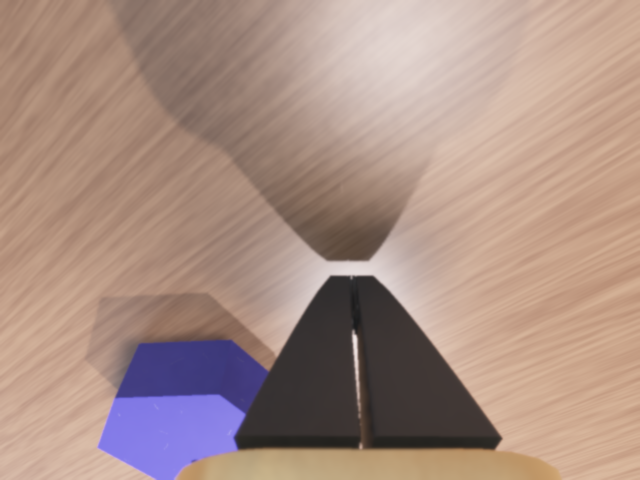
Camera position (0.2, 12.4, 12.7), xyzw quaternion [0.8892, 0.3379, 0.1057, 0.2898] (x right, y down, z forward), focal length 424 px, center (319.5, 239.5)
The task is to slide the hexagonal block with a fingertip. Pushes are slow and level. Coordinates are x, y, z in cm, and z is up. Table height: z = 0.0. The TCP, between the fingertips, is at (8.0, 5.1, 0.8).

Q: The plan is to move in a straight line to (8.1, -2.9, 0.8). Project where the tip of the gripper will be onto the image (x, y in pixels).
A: (230, 381)

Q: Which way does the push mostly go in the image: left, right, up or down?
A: left

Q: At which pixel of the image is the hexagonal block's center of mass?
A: (196, 416)

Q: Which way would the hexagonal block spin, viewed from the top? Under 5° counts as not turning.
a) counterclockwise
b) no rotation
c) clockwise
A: b

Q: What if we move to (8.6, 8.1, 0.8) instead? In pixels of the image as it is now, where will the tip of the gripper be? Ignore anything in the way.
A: (424, 243)

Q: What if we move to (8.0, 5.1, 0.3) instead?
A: (351, 274)

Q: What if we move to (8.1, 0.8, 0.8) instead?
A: (281, 340)
